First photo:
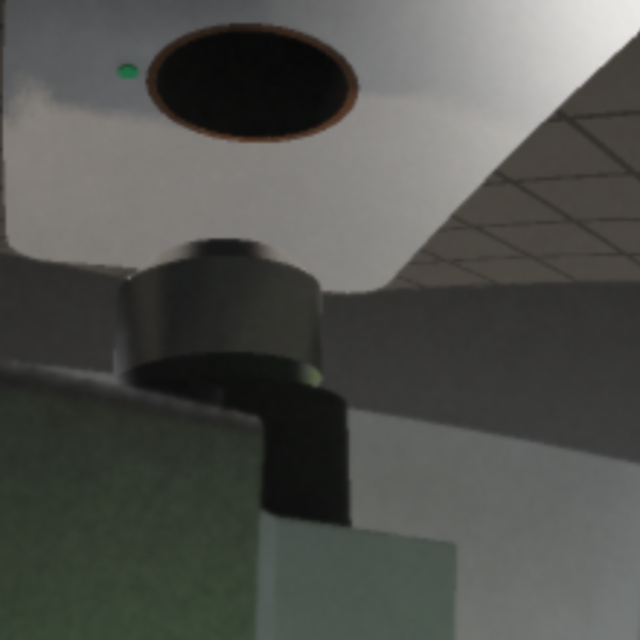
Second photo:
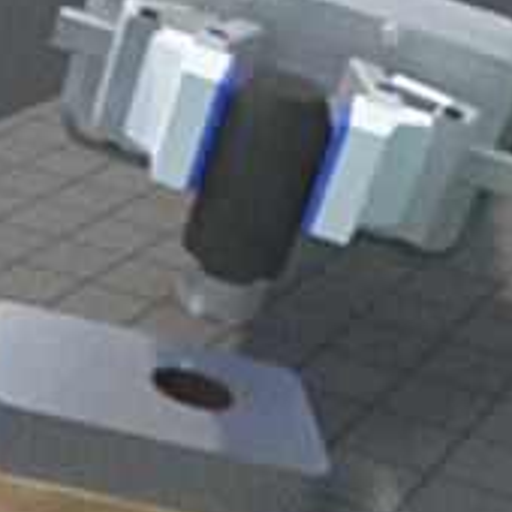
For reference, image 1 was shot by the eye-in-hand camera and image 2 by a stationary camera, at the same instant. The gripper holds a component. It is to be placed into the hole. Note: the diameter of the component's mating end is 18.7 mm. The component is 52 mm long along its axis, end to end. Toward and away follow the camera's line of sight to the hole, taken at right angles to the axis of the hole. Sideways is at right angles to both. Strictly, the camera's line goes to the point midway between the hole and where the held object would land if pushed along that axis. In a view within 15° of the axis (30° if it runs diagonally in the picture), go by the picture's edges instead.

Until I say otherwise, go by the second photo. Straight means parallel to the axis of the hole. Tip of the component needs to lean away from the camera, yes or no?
No

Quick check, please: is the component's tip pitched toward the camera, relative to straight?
No

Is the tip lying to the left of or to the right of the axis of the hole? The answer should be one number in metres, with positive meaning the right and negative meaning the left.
-0.0010
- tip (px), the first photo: (219, 267)
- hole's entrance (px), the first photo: (251, 87)
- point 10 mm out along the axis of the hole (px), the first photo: (237, 172)
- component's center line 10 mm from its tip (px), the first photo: (217, 370)
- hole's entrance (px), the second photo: (192, 388)
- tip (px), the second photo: (214, 309)
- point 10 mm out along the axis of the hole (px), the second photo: (205, 349)
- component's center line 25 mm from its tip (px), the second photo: (249, 207)
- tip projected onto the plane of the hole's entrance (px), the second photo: (187, 387)
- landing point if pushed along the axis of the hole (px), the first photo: (246, 92)

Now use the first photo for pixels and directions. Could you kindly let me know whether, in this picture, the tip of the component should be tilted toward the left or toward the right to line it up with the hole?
The tip should be tilted toward the right.

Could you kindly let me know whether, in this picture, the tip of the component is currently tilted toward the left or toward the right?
The tip is tilted toward the left.
